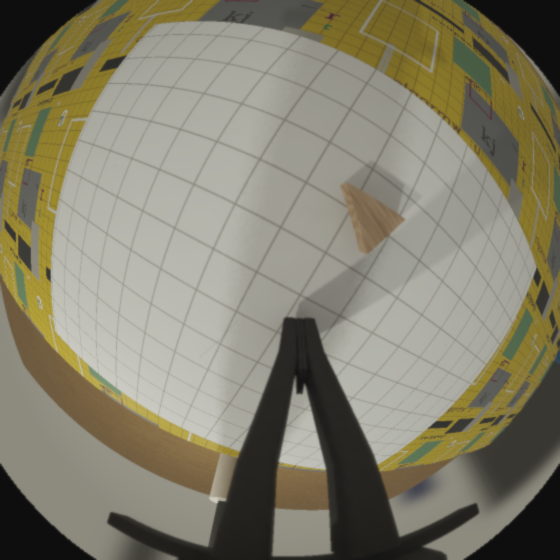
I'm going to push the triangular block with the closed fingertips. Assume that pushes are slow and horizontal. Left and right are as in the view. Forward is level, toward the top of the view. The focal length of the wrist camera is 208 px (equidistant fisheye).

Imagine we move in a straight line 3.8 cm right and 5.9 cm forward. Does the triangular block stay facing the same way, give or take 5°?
No.

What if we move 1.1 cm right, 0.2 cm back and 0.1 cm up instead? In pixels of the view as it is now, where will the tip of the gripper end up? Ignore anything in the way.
(315, 334)
